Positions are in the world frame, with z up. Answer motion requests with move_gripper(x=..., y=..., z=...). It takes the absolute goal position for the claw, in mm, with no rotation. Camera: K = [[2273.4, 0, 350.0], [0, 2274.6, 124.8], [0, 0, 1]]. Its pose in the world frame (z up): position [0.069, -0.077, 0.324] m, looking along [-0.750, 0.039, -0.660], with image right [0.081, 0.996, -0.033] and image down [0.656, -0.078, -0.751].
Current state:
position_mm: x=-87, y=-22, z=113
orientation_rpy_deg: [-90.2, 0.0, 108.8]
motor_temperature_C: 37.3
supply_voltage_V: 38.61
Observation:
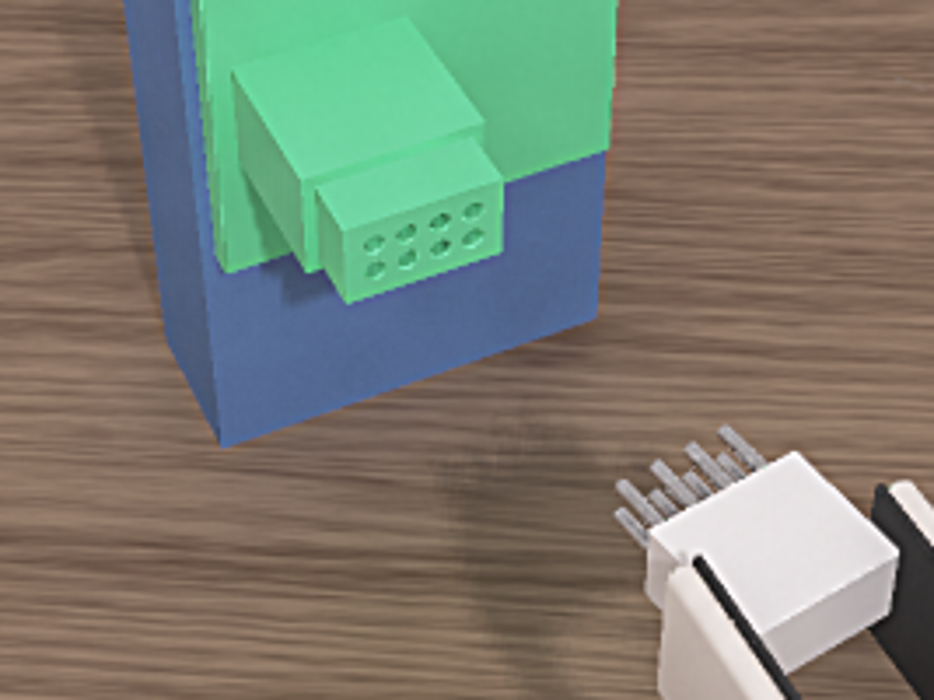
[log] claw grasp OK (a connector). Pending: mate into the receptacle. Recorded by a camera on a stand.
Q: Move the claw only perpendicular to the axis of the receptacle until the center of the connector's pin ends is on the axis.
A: move_gripper(x=-85, y=-27, z=101)
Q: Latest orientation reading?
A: [-90.2, 0.0, 108.8]
